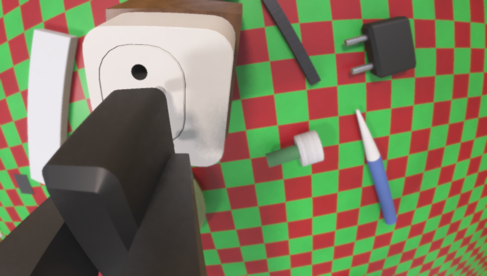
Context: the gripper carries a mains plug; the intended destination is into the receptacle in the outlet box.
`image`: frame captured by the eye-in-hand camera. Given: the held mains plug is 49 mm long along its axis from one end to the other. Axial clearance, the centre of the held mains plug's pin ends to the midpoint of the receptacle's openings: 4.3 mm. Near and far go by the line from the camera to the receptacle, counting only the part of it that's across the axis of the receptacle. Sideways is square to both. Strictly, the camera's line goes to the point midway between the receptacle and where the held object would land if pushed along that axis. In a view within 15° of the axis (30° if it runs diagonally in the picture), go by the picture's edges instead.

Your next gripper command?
Tilt the mains plug's rear end 2.1° right and 4.1° away from the camera, pivoting on its tip. Turn it 7.0° clockwise, as seen from its rear end. Shift the mains plug 9.9 mm left. Then slide it straight in.
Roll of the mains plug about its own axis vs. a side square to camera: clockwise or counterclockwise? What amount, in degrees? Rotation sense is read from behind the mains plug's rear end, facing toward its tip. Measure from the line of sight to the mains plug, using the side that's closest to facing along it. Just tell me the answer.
counterclockwise, 32.1°
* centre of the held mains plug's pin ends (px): x=164, y=119
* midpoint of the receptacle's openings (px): x=141, y=98
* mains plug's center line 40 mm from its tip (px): x=120, y=216
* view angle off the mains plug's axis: 32.3°
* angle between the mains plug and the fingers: 4.6°
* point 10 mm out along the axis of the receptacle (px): x=130, y=115
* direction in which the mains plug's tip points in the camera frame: [-0.01, -0.53, 0.85]
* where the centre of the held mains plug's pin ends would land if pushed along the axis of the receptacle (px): x=167, y=112
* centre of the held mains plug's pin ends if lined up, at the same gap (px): x=137, y=105
